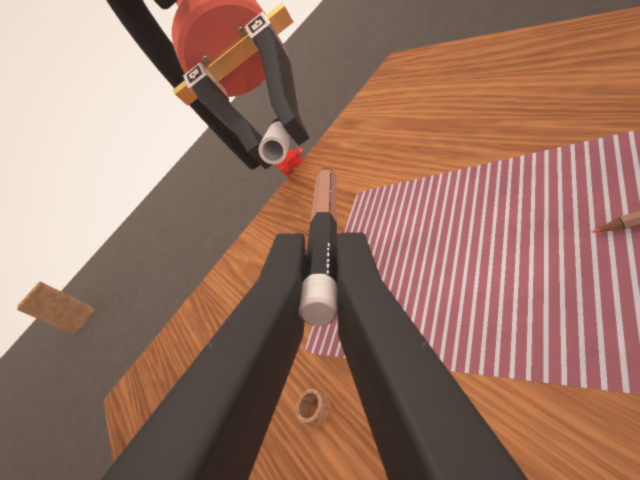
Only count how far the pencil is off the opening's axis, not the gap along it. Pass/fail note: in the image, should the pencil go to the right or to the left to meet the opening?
To the left

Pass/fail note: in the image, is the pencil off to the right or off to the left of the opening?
Off to the right
